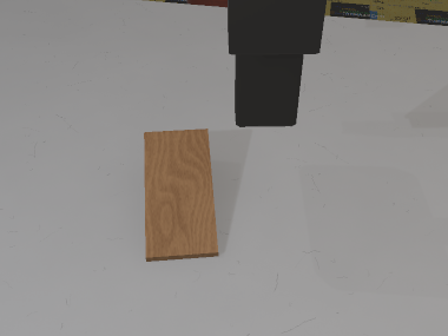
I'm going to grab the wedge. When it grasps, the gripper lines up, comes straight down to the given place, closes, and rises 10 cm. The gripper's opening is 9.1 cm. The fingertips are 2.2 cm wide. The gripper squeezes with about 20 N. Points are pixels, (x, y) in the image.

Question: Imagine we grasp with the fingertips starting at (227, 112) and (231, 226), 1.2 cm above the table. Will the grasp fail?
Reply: Yes.
